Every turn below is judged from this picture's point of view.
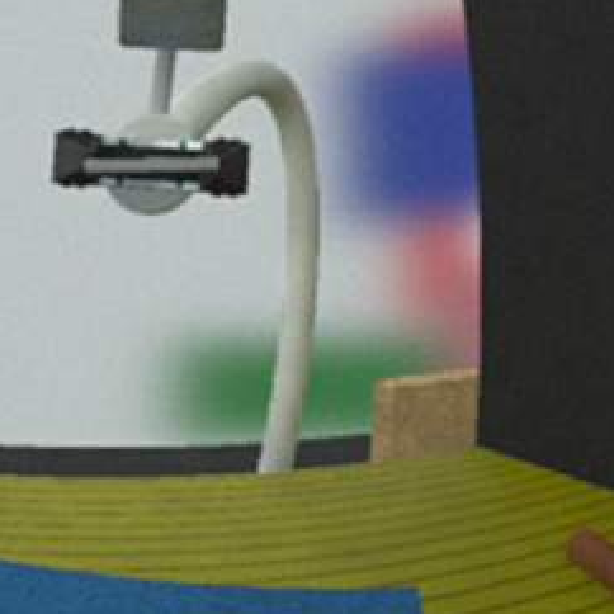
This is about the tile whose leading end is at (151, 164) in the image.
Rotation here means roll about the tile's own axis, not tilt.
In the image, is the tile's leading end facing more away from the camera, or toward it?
Toward

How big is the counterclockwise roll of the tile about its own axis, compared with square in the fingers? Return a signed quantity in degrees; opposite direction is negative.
+5

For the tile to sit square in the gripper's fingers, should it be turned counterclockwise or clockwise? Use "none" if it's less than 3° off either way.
Clockwise
